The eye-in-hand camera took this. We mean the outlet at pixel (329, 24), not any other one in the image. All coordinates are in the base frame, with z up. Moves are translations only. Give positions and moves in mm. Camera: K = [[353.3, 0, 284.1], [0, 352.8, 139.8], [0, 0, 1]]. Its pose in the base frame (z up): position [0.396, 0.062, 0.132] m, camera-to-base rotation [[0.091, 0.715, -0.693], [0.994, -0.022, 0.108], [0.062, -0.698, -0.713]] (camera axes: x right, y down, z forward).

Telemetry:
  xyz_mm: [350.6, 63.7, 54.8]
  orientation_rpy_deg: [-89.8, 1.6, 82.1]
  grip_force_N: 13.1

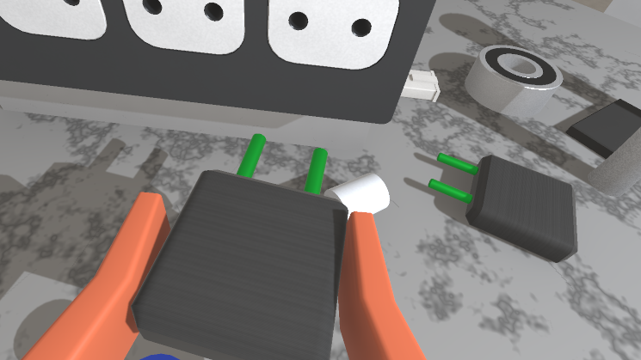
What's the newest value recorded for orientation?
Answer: [-89.8, 1.6, 82.1]

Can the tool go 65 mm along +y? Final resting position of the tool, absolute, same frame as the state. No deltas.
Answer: [350.6, 128.7, 54.8]
